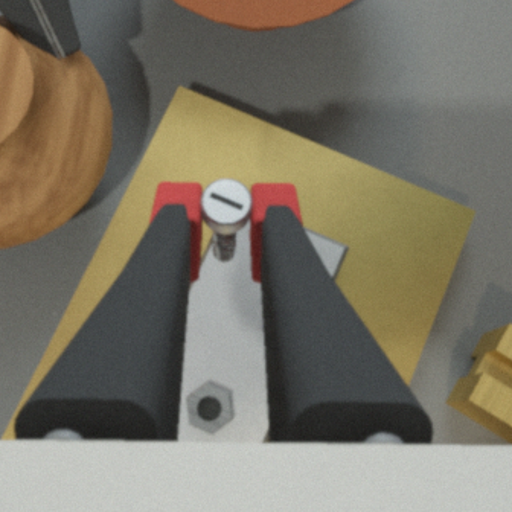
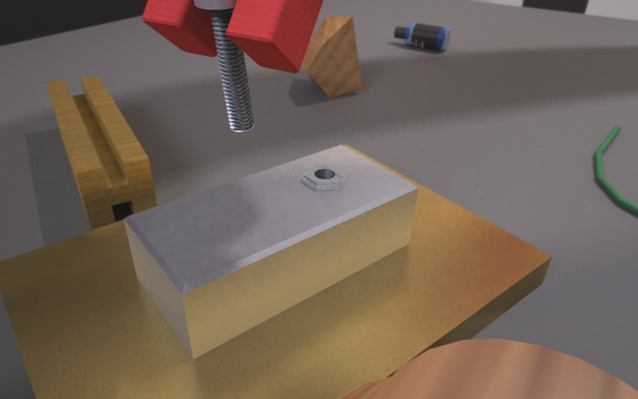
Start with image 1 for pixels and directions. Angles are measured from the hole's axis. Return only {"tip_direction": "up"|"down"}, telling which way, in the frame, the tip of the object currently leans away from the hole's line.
{"tip_direction": "down"}
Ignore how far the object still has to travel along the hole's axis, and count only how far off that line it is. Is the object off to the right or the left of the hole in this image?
The right
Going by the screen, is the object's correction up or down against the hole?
The correction is down on the screen.
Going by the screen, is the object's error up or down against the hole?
The error is up on the screen.
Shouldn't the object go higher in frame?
No
